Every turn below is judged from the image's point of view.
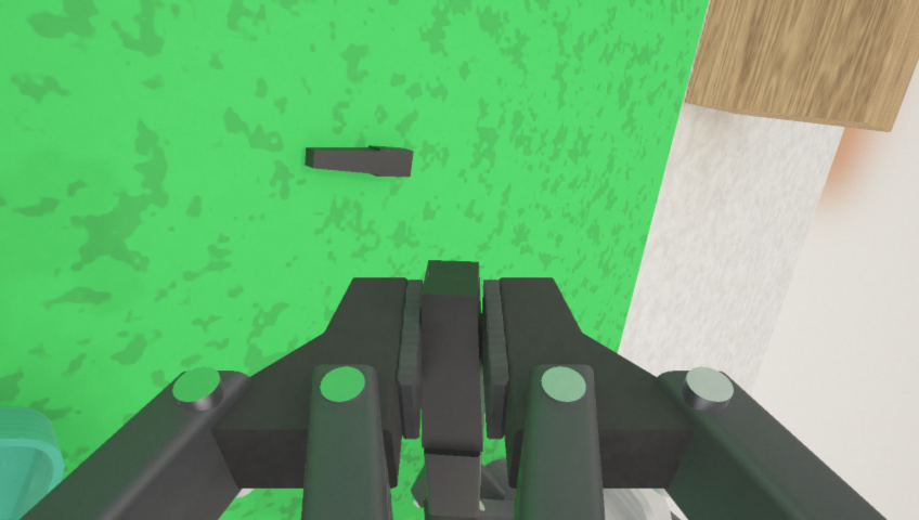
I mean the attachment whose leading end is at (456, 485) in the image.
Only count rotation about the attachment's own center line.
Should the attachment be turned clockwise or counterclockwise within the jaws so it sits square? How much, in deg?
Counterclockwise, 5 degrees
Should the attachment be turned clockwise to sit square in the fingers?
No
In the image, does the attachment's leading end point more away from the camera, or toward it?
Away
